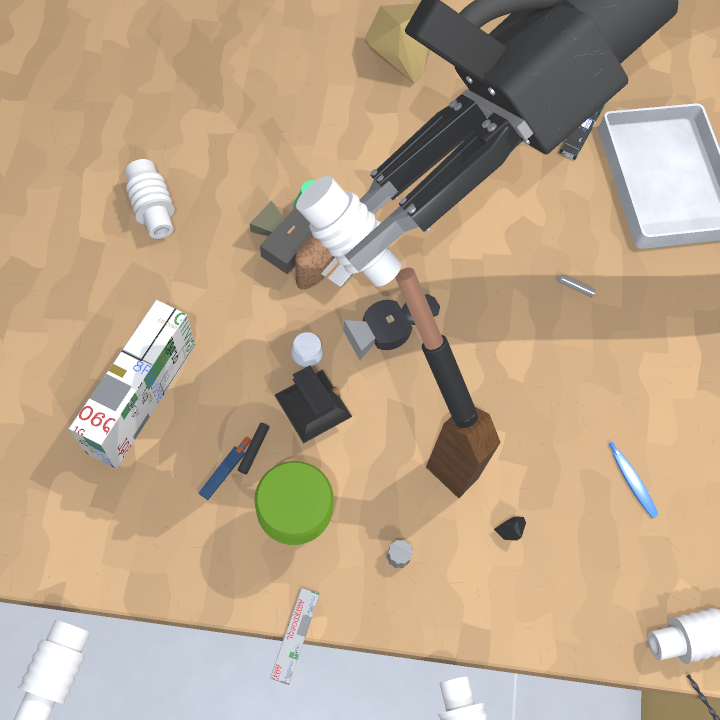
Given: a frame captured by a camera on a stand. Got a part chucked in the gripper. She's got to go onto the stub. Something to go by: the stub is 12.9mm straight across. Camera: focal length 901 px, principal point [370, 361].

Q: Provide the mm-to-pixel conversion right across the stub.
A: 1.6
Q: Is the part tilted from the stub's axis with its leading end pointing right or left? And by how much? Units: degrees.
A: right, 16.2°
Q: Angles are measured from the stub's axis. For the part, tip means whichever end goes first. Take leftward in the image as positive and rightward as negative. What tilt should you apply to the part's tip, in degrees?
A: 16.2°
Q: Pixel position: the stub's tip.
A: [404, 274]
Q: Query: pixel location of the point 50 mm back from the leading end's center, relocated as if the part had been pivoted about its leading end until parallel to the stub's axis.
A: [358, 208]
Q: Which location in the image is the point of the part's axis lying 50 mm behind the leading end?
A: [337, 218]
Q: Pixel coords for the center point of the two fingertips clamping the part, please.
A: [341, 250]
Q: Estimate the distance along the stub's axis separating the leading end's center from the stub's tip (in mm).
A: 7.8 mm
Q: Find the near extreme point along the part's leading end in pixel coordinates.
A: [390, 281]
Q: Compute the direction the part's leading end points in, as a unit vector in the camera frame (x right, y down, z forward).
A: [0.60, 0.60, 0.53]
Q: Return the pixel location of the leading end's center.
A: [387, 273]
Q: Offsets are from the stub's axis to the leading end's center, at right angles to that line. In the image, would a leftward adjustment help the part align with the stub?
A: No
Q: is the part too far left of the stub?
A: yes
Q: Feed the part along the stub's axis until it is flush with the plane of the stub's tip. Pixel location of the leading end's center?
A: [391, 282]
